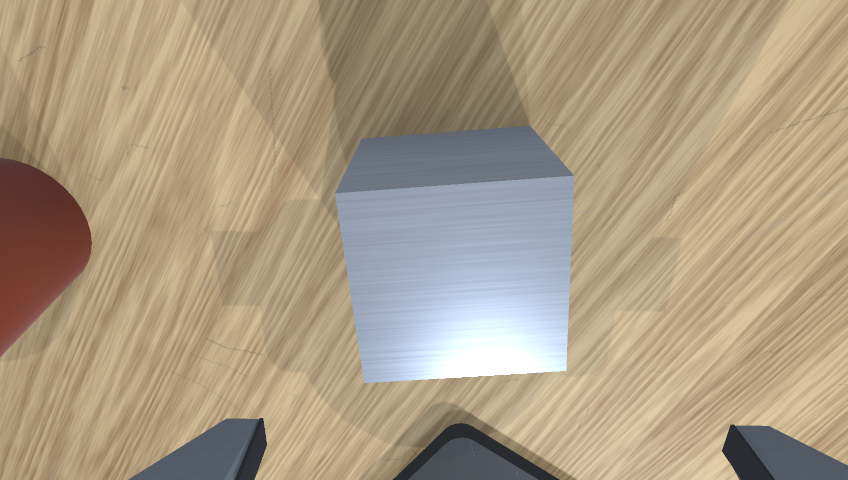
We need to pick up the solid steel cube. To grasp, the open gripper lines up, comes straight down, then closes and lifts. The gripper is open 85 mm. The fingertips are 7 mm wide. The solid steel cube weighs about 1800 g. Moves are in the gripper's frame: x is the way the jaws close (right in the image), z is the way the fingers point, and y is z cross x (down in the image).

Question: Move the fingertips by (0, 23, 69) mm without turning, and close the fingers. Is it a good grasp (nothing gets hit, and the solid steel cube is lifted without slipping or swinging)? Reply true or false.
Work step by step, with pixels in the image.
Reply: Open fingertips: (332, 327) and (595, 331)
Their height above the table: 48 mm
Way in: clear.
The fingers overlap it by 14 mm from their tips.
Width at the pads: 62 mm
Once gripped, the pads press on it about 5° from head-on.
Weight: about 1800 g
Center of mass: (454, 243), 23 mm horizontally from the middle of where it's gripped
That's more twist than the pads can resist.
Answer: false
